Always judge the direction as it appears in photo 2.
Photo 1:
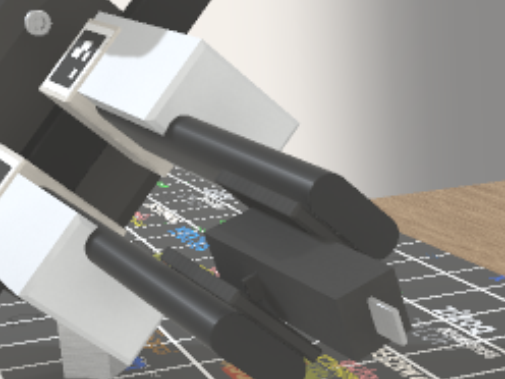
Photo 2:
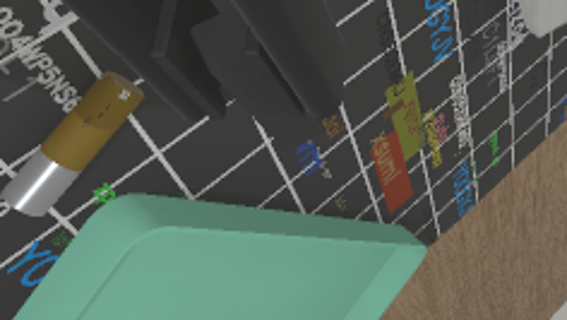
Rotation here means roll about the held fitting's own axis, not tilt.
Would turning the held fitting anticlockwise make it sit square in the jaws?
no
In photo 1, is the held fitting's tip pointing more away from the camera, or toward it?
toward
